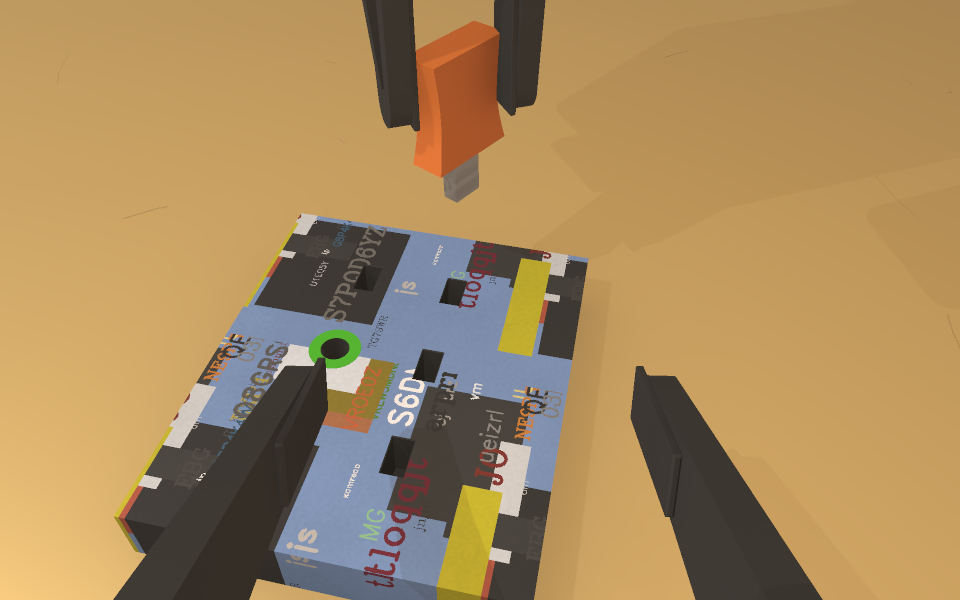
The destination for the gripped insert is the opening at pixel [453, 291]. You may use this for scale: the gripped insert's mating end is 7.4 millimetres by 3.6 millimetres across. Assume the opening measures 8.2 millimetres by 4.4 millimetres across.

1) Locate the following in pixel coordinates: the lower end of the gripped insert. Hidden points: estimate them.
(462, 192)
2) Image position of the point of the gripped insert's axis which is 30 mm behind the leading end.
(455, 63)
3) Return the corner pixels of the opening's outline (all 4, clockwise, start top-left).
(448, 278), (466, 281), (458, 305), (440, 302)
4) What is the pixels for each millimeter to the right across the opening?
4.3
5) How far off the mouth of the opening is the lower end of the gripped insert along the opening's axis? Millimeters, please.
22.8 mm
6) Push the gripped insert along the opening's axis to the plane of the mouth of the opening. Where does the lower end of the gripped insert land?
(460, 269)
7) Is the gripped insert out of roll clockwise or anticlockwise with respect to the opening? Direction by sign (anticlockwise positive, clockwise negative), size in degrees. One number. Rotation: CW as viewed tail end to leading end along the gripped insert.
-29
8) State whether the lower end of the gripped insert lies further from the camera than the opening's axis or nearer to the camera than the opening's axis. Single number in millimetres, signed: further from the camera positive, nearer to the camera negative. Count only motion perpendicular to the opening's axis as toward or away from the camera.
7.7
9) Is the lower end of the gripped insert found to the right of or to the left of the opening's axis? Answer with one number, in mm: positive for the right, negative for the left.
1.7
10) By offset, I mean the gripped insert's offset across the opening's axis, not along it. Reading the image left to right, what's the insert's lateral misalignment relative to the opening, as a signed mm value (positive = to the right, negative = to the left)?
+1.7 mm
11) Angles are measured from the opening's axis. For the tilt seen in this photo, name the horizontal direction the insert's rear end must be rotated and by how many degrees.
Right, 3°
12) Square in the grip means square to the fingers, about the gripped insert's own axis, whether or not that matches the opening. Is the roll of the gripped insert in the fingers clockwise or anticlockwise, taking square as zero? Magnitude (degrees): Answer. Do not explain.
Anticlockwise, 30 degrees
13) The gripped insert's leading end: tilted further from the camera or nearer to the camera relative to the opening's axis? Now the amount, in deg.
Nearer, 1 degree
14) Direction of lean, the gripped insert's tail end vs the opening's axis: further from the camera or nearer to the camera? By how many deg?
Further, 1 degree
